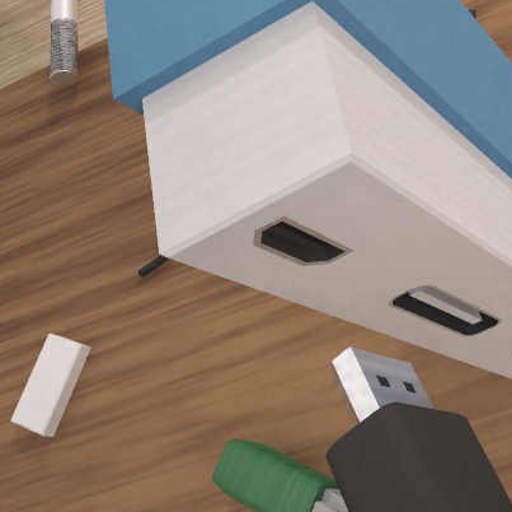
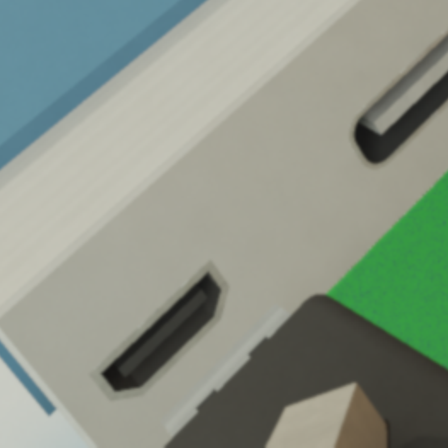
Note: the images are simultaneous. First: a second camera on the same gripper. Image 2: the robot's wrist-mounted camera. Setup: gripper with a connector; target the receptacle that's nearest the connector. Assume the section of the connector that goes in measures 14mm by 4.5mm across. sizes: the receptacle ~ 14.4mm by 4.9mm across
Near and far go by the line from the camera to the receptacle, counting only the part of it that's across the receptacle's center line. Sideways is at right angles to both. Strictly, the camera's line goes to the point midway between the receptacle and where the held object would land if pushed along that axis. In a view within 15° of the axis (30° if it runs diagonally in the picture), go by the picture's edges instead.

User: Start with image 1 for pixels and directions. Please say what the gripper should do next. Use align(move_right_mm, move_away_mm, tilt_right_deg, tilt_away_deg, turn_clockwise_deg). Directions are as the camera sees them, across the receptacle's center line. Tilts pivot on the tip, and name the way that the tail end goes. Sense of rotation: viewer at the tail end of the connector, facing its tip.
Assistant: align(-4.8, 1.0, -11, 6, 1)
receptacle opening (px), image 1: (300, 245)
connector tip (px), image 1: (367, 365)
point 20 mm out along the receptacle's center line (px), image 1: (331, 394)
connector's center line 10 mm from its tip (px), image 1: (402, 439)
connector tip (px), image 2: (232, 377)
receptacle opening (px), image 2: (166, 336)
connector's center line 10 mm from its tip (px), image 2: (271, 413)
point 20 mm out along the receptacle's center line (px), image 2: (253, 431)
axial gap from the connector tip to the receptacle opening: 18 mm
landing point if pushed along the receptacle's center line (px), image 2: (155, 296)
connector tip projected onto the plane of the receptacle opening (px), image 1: (336, 232)
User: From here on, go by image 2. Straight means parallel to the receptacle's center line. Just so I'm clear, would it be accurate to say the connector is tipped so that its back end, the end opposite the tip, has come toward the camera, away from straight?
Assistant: Yes
